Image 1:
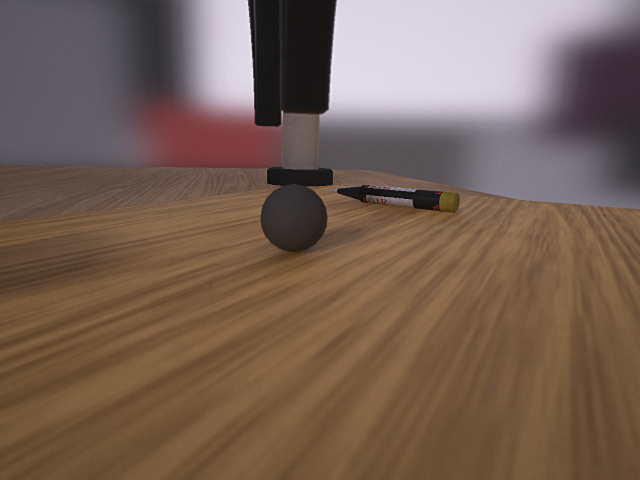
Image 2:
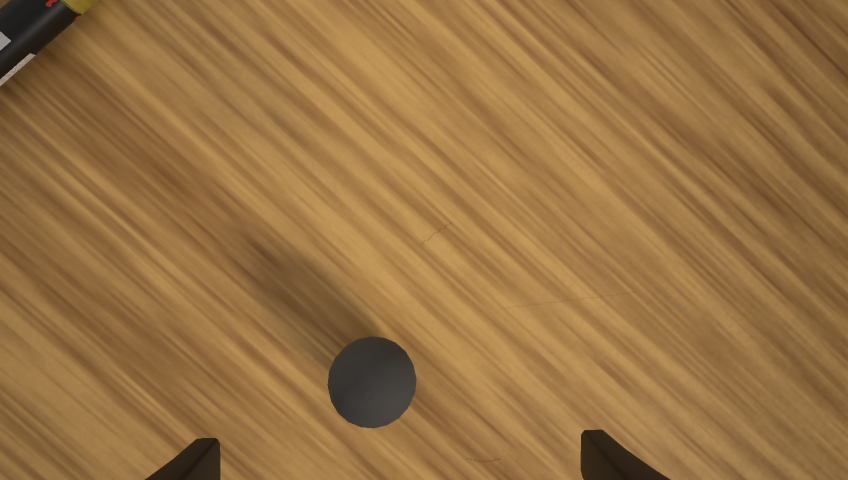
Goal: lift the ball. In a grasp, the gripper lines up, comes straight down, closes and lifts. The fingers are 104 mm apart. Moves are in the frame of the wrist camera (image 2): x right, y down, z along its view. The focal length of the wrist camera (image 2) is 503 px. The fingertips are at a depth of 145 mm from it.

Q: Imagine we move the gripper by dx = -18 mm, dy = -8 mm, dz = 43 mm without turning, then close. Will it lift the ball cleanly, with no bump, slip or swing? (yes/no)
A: yes
